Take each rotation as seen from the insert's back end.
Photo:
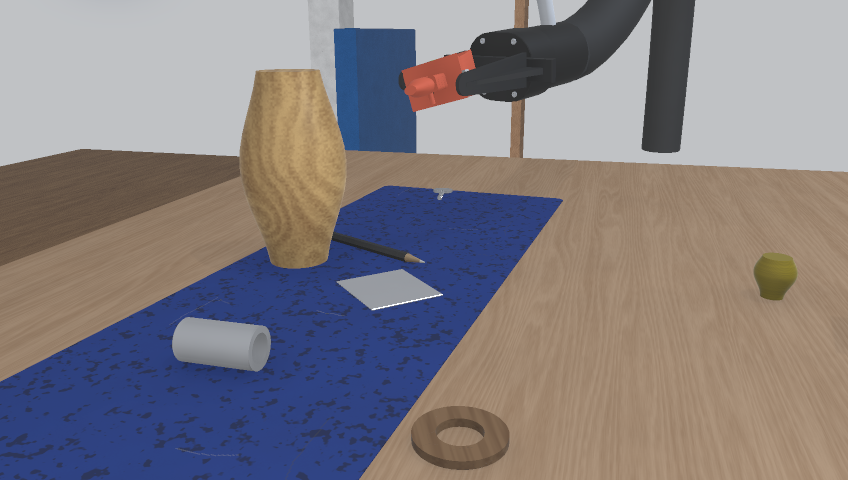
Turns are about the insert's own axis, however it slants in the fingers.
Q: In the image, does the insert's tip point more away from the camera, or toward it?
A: Toward
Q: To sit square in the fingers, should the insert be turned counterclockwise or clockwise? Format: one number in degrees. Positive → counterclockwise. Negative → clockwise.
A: 14.9
